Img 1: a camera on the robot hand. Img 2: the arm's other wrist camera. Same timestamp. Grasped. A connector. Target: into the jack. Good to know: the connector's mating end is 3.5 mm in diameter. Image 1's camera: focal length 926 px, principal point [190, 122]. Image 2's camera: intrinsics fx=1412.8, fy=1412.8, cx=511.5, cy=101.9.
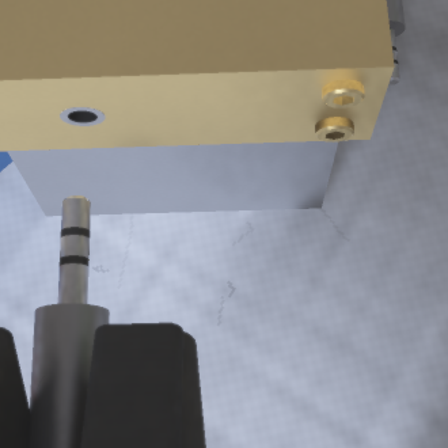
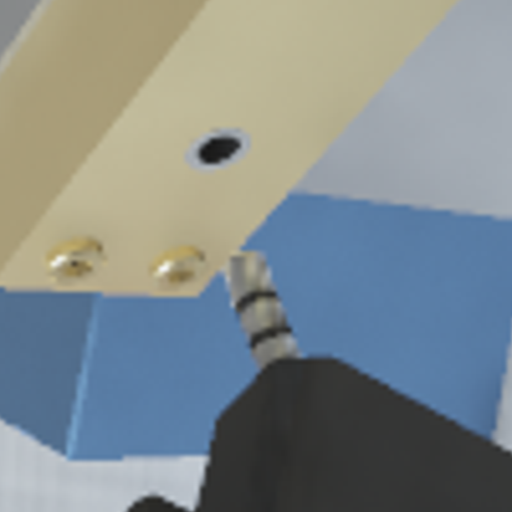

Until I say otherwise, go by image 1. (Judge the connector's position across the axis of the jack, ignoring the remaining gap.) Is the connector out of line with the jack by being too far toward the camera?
Yes
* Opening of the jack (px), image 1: [82, 116]
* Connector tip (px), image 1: [76, 198]
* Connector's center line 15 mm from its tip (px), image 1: [72, 320]
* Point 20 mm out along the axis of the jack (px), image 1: [77, 266]
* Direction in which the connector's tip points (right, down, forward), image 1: [-0.01, -0.91, 0.41]
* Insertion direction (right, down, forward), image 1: [-0.01, -0.91, 0.41]
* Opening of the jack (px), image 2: [218, 149]
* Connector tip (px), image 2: [241, 258]
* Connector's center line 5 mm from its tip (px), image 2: [259, 309]
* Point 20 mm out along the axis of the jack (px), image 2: [289, 341]
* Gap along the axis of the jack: 11.9 mm
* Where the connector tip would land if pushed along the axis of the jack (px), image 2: [201, 147]
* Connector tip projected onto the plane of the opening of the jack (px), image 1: [79, 111]
